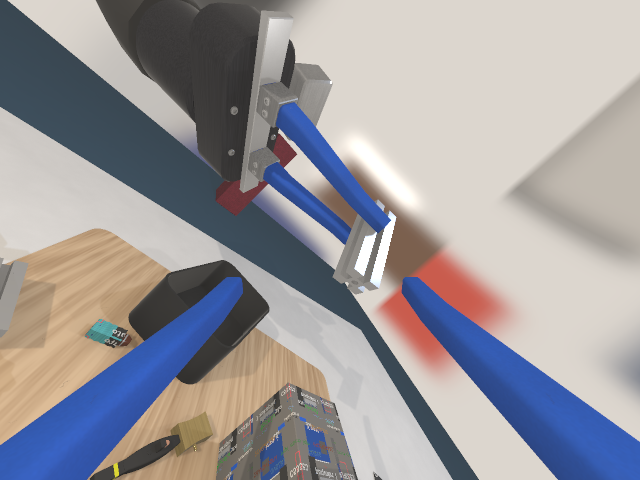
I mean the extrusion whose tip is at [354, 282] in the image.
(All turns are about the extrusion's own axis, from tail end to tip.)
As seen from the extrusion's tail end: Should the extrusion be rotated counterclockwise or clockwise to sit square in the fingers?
Clockwise

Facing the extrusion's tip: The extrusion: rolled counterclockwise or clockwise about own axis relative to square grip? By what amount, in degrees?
14 deg clockwise

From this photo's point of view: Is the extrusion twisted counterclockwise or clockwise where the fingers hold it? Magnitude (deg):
14 deg clockwise

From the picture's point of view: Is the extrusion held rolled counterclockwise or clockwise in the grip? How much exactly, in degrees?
14 deg clockwise
